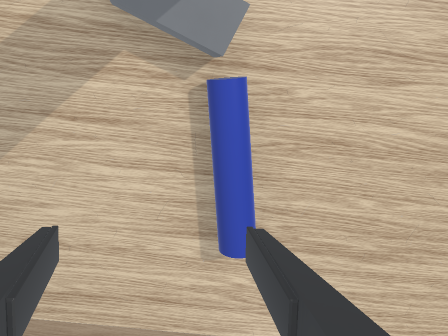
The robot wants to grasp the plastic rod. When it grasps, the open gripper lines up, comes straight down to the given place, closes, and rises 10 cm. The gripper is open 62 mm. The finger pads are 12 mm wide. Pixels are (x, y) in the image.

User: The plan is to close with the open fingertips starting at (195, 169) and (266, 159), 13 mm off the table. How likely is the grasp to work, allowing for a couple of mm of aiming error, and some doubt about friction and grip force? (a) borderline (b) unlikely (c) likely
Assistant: c
